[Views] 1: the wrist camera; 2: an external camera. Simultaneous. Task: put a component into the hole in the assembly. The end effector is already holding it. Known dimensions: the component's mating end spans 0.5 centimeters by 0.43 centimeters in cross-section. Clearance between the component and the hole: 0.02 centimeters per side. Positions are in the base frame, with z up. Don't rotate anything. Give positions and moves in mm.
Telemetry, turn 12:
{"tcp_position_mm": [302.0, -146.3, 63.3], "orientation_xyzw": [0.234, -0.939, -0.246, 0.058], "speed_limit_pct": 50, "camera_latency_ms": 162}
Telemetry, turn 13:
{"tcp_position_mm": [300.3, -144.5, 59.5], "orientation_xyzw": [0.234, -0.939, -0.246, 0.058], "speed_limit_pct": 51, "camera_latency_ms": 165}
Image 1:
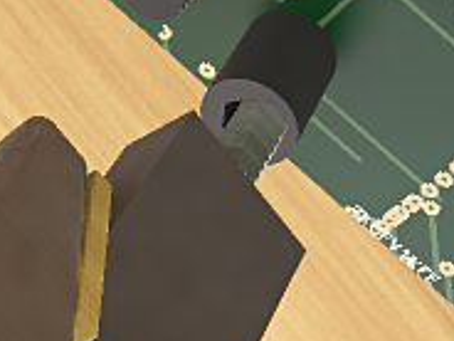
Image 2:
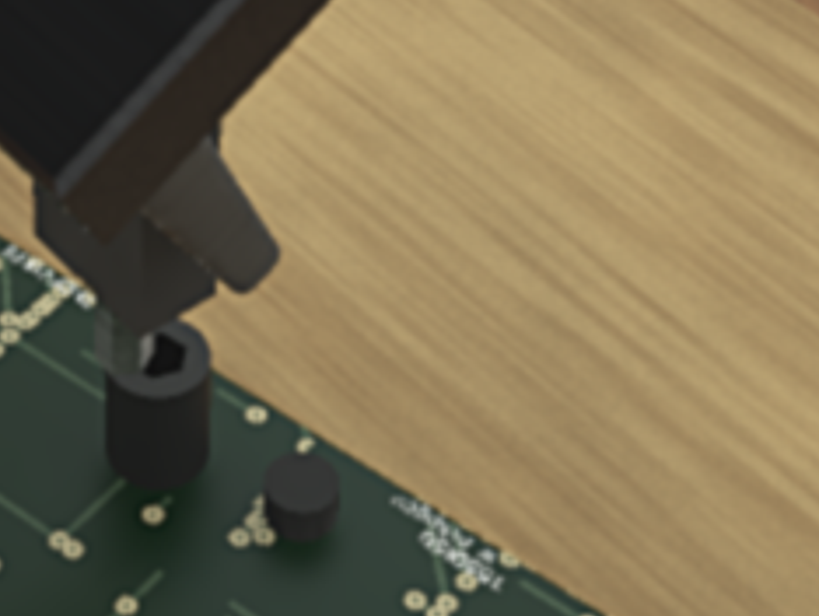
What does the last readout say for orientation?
[0.234, -0.939, -0.246, 0.058]

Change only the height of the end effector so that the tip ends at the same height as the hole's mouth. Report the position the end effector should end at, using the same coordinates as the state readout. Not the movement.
[300.3, -144.5, 55.2]

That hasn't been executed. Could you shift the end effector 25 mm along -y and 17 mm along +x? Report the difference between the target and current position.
[17.0, -25.0, 0.0]

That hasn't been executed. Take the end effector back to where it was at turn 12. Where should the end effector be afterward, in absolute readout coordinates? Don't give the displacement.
[302.0, -146.3, 63.3]
